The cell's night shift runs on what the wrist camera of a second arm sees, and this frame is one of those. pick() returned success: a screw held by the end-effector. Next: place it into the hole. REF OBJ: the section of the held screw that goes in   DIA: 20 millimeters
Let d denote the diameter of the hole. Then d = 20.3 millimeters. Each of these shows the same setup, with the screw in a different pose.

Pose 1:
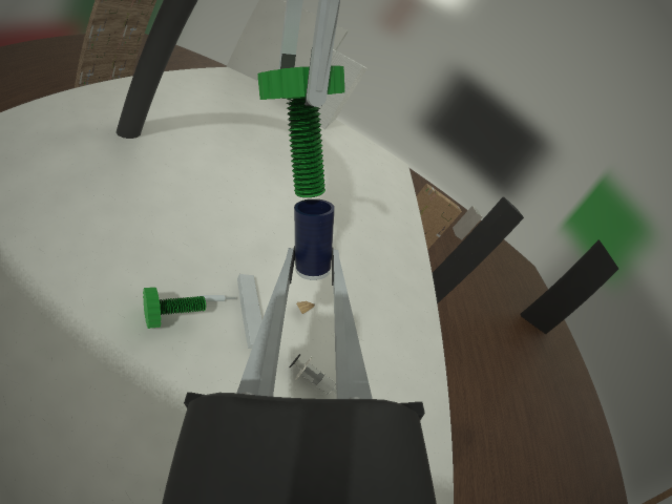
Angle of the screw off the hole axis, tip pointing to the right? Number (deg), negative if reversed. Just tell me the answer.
+5.6
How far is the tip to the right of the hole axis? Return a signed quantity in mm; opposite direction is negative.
-3
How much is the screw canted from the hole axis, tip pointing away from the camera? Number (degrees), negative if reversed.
-1.7
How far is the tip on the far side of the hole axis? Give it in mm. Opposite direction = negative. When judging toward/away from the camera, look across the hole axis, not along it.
+11
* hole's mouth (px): [314, 207]
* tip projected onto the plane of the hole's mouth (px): [309, 199]
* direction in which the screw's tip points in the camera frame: [0.04, 0.84, 0.54]

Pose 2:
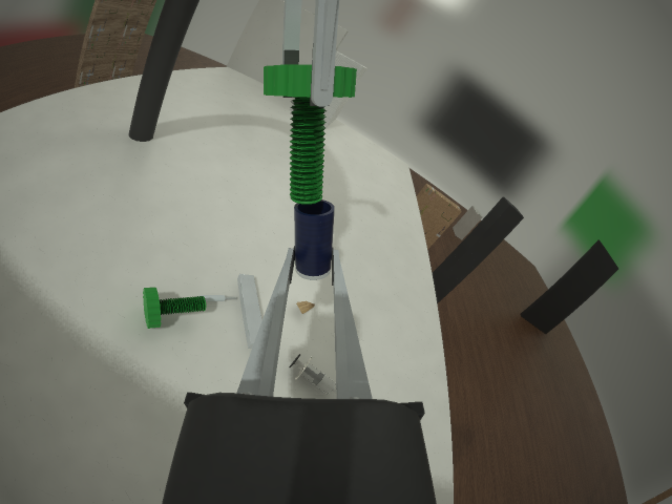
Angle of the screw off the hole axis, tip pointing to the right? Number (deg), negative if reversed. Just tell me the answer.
-0.2
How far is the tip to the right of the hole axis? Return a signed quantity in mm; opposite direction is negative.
-5
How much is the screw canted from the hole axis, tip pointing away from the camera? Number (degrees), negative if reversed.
-1.1
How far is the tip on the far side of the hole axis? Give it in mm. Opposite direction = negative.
0
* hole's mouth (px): [314, 207]
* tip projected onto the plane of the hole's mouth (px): [306, 206]
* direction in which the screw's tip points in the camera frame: [-0.06, 0.83, 0.55]

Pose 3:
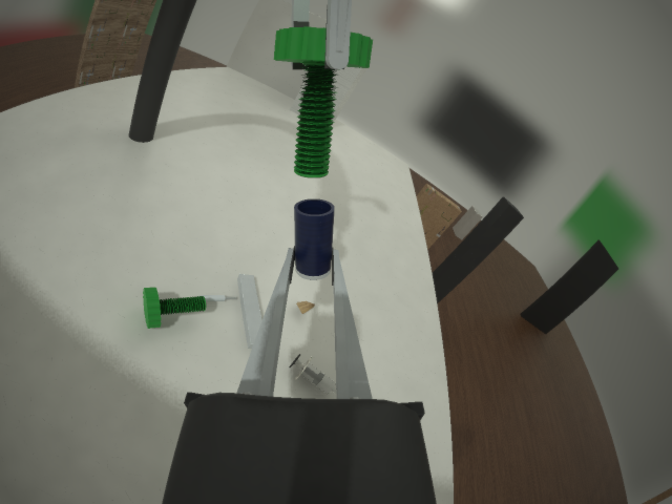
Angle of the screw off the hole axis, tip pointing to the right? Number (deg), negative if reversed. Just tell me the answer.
-3.1
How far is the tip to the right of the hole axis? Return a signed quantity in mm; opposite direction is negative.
-2
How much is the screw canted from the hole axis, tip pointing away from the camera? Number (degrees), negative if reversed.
-0.4
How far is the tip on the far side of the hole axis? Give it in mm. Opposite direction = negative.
-3
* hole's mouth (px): [314, 207]
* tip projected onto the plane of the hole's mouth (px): [310, 209]
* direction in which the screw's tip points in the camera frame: [-0.11, 0.83, 0.55]

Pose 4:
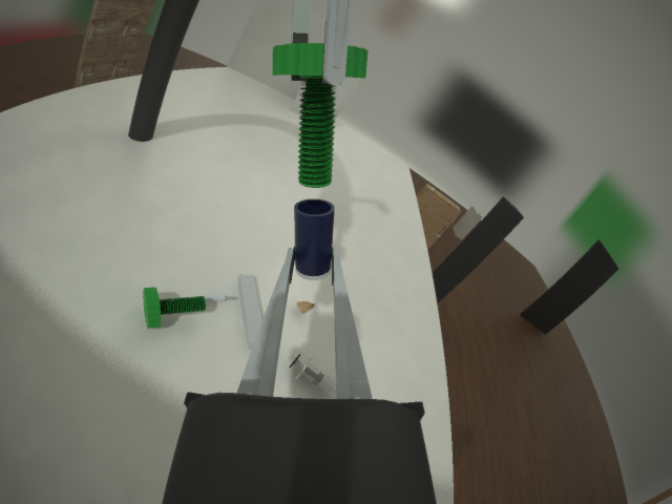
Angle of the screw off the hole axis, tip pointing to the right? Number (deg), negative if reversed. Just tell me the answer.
0.0
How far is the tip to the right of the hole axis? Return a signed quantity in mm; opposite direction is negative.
0
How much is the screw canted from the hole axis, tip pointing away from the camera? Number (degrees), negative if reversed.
0.0
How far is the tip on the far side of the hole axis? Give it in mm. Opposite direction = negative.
0
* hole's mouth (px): [314, 207]
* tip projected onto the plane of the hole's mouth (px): [314, 207]
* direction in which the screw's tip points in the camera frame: [-0.06, 0.82, 0.56]

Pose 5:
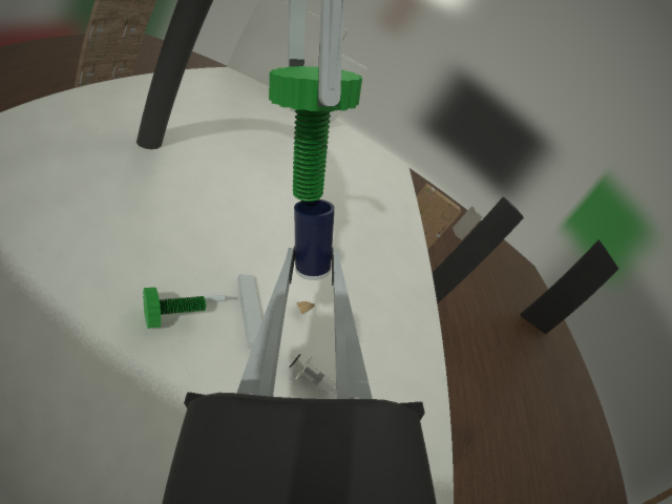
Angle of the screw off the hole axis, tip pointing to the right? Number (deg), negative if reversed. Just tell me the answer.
-2.0
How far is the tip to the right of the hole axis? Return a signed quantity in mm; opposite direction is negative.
-4
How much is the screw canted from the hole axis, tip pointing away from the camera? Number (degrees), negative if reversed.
+8.8
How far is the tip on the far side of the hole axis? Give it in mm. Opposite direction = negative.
+12
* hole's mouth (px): [314, 207]
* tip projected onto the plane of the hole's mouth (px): [307, 198]
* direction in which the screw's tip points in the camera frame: [-0.10, 0.73, 0.68]
